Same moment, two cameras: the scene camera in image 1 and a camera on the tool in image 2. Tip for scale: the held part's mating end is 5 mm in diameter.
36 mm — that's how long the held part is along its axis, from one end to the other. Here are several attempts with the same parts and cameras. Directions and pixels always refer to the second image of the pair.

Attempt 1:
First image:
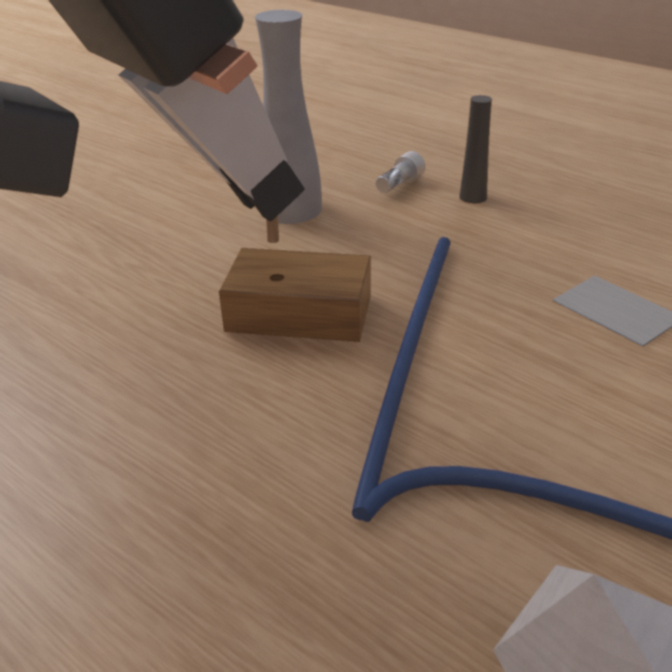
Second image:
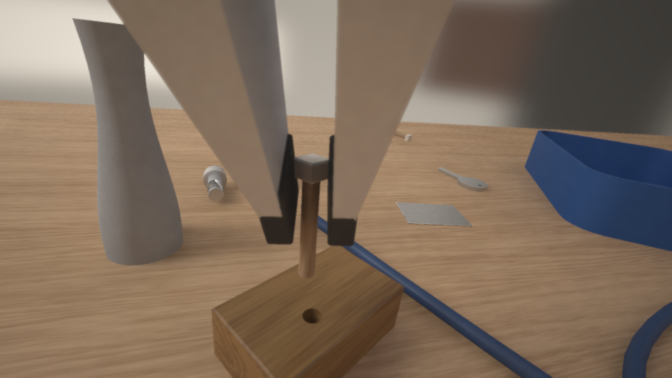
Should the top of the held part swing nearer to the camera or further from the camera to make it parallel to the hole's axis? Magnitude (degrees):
3° nearer
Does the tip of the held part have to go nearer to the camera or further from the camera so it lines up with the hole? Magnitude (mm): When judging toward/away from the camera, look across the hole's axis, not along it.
1 mm nearer
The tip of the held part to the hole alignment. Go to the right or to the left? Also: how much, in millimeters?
3 mm right
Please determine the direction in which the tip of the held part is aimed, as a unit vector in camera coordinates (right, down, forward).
[-0.08, 0.93, 0.36]
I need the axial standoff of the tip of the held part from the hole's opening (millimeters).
16

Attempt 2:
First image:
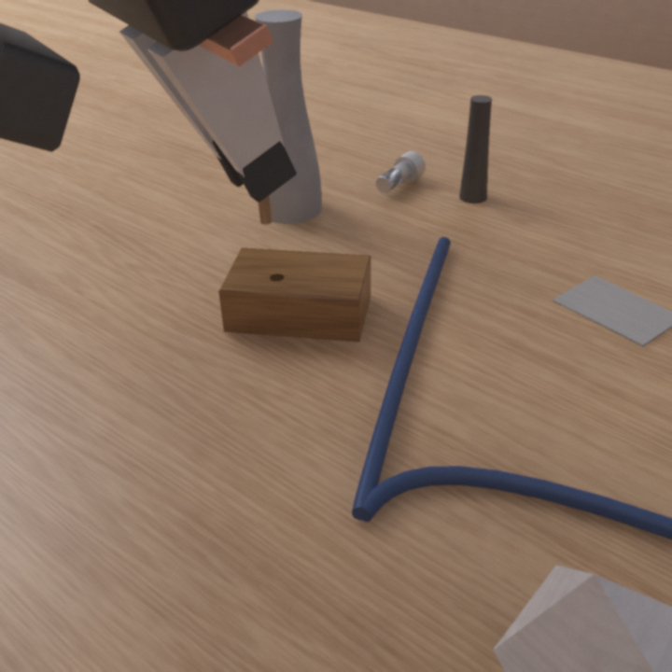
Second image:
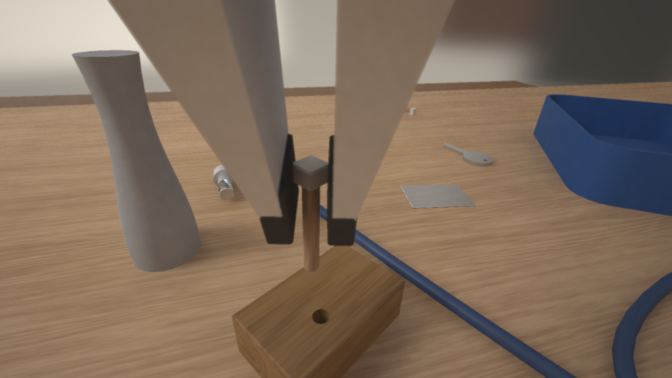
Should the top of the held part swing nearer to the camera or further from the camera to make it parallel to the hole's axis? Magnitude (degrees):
2° further
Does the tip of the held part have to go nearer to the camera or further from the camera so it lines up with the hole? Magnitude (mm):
1 mm further
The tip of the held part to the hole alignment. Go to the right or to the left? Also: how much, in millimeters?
3 mm right
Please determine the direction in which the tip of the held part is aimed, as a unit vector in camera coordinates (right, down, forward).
[-0.04, 0.85, 0.53]
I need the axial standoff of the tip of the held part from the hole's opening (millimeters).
25

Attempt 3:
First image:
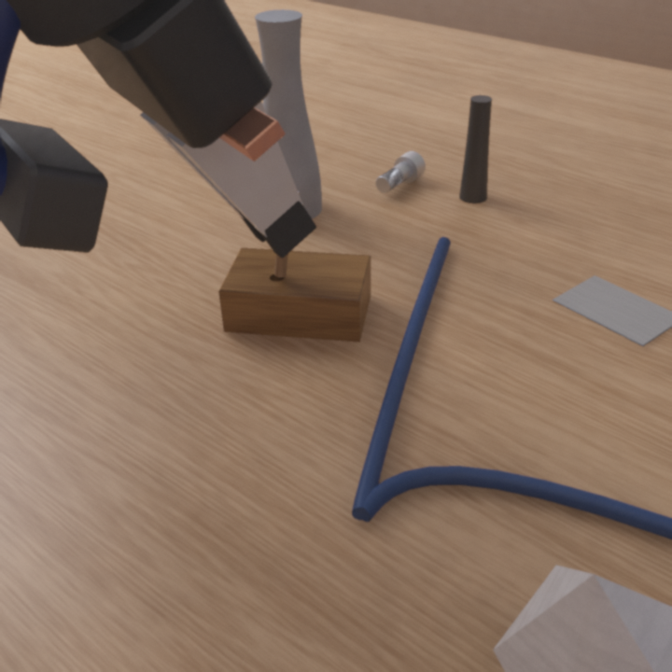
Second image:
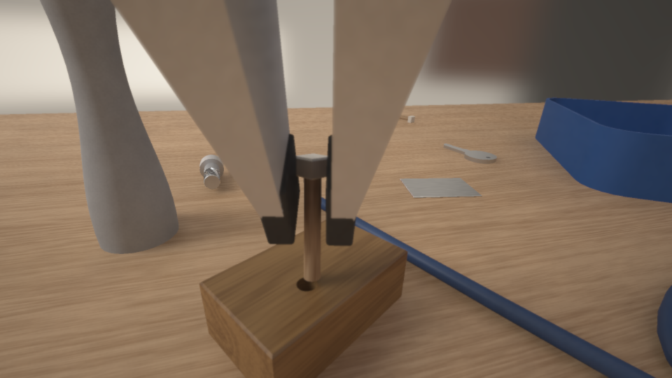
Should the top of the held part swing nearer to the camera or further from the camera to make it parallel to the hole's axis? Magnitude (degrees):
10° nearer
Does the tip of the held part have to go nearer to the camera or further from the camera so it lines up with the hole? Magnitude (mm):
1 mm nearer
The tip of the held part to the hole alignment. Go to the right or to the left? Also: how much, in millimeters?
2 mm left
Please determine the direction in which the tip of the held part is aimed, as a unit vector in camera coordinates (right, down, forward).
[-0.02, 0.97, 0.25]
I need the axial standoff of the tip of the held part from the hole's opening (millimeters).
2
